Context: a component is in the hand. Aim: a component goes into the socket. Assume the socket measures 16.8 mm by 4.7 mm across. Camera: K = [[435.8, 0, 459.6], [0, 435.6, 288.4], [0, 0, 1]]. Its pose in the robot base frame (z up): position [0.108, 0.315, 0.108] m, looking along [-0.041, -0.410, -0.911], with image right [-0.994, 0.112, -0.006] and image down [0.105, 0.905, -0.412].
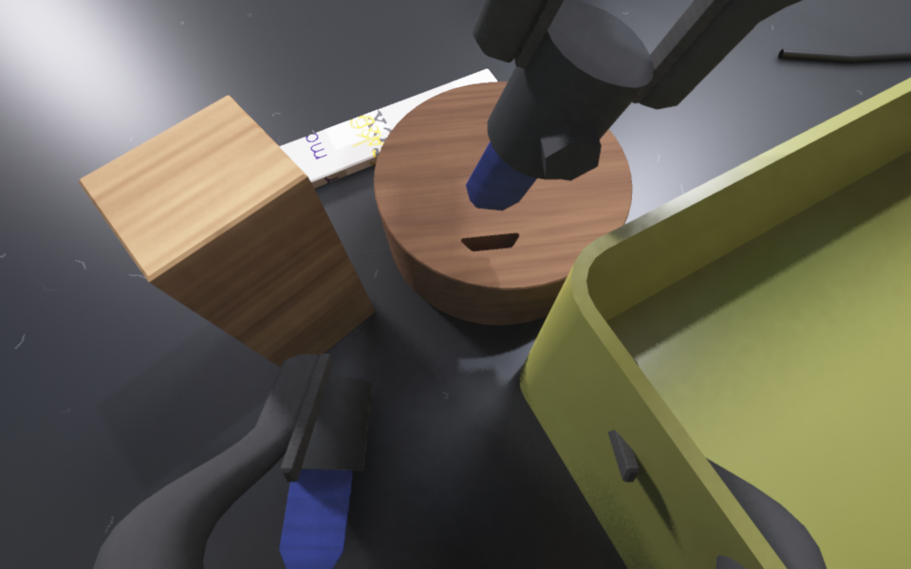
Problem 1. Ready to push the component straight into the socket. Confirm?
No. Tilt the component's rear end 19.5 degrees to the left and 4.0 degrees toward the viewer, pivoting on its leading end. Shift the component 1 mm to the right. Then slide it straight in.
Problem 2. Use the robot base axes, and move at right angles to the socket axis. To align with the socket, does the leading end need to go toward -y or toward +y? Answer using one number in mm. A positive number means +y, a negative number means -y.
0
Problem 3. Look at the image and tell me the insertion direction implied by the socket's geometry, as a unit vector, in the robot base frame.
[0.00, 0.00, -1.00]
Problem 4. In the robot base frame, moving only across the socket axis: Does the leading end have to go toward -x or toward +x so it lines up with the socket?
-x
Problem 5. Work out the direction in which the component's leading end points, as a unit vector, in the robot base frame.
[0.34, -0.01, -0.94]
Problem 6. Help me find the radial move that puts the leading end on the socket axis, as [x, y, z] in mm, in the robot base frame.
[-1.5, 0.1, 0.0]
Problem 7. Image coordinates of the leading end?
(489, 205)
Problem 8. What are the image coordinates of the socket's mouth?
(491, 242)
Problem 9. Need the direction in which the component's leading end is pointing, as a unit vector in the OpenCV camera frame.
[-0.33, 0.41, 0.85]
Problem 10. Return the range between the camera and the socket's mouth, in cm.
12.4 cm
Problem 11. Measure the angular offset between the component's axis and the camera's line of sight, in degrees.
43.0
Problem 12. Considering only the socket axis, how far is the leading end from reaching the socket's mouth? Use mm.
18 mm
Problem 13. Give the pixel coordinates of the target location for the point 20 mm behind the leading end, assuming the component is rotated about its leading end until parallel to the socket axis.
(494, 148)
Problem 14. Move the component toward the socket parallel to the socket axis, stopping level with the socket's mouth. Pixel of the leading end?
(485, 242)
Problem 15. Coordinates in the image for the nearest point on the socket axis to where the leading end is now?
(495, 205)
